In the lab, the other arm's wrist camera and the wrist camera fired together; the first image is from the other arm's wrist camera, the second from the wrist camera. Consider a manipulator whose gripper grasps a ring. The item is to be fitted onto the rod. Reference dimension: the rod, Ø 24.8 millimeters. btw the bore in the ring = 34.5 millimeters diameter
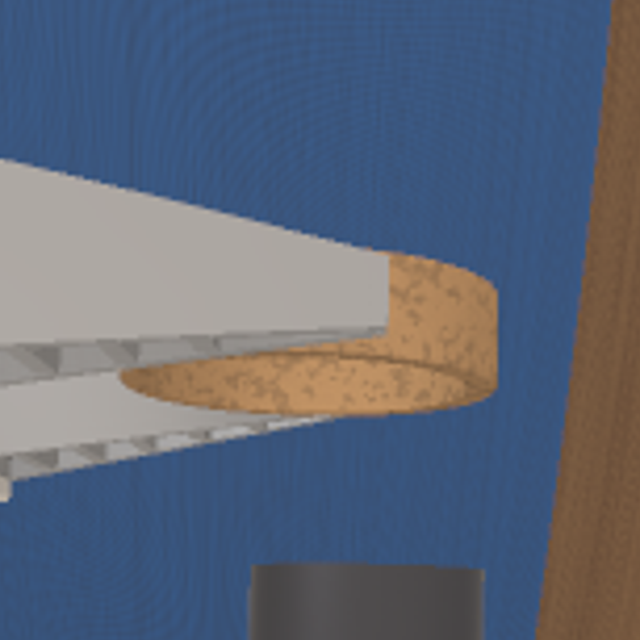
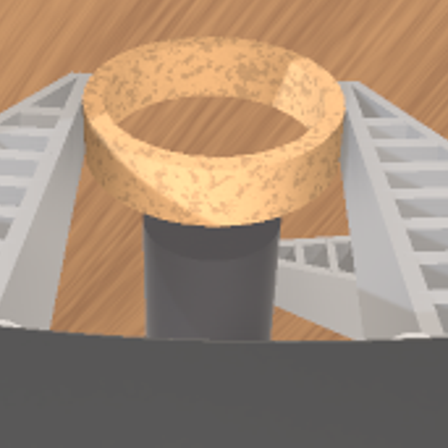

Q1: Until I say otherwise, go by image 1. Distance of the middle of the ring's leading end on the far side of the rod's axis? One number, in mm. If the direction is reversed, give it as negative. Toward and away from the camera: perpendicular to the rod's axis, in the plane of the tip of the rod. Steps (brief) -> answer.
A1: Image 1: leading end at (308, 388), rod at (367, 569)
Image 2: leading end at (212, 148), rod at (212, 216)
Let g be the gap along the axis, d the offset away from image 1's camera, and s the offset to the right in image 1
s ≈ -6.8 mm
In image 1 it looks 19.3 mm out along the axis: 1.0 g - 0.04 d = 19.3
In image 2 it looks -0.2 mm across the axis (right is positive): -1.0 d - 0.04 s = -0.2
Solving: g = 19.3 mm, d = 0.5 mm
Answer: +0.5

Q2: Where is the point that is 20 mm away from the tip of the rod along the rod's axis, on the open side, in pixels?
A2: (370, 383)

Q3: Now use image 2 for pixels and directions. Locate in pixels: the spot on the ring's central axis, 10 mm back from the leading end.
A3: (214, 95)

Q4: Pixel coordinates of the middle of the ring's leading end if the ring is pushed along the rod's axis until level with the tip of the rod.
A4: (209, 240)

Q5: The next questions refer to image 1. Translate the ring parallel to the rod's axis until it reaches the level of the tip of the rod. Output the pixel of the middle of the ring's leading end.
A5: (303, 568)

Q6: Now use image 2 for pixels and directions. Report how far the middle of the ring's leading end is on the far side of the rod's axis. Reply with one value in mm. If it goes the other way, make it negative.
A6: -6.8

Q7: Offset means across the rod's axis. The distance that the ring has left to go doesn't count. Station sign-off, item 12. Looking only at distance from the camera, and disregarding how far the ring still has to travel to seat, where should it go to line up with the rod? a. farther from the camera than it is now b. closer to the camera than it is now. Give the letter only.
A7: a
